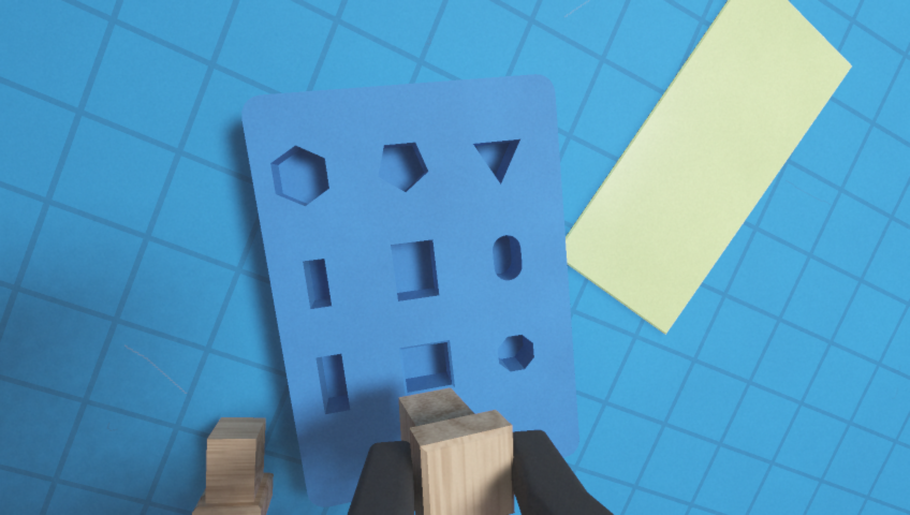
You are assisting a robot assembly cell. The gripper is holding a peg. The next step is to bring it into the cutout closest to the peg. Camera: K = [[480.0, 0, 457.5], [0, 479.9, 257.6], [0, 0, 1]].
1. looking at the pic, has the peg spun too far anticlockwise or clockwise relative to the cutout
clockwise
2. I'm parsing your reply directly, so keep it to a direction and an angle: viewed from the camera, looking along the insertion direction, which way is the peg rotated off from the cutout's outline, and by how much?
clockwise 4.0°
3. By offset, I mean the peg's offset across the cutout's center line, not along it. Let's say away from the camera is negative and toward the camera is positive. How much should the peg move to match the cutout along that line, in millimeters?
+2 mm
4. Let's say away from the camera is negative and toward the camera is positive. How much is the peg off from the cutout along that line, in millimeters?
-2 mm
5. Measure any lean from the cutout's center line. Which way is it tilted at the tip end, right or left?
left
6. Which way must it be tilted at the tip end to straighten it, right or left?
right
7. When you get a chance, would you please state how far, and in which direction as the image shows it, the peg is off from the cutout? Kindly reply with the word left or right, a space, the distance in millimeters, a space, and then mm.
left 4 mm
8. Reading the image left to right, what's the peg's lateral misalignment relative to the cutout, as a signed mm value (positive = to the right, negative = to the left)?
-4 mm
